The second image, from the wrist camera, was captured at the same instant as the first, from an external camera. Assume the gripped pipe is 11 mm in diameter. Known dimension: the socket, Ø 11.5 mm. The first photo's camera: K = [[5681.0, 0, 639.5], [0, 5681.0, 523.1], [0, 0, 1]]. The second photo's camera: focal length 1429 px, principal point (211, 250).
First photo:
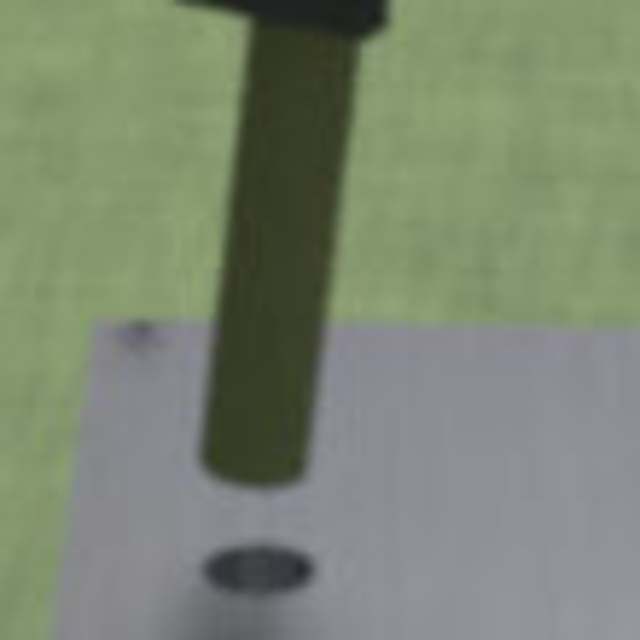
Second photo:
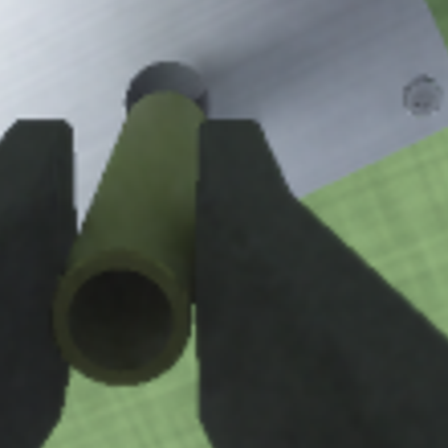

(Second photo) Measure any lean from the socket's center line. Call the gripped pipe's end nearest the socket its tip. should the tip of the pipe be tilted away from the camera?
no
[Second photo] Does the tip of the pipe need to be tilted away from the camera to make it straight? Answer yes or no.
no
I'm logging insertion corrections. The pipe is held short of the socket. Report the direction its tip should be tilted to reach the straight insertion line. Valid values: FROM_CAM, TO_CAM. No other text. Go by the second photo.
TO_CAM
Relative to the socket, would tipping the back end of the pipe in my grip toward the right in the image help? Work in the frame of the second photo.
Yes
